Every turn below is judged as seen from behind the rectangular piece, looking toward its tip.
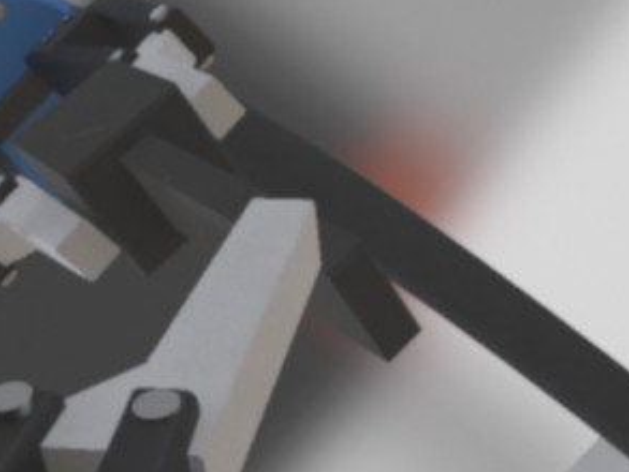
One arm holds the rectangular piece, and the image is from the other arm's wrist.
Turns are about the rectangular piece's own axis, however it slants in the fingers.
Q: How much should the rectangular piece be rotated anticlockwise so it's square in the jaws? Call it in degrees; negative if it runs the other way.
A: -8
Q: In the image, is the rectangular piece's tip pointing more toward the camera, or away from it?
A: Toward
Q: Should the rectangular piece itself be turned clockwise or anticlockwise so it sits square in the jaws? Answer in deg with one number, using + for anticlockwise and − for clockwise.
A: -8
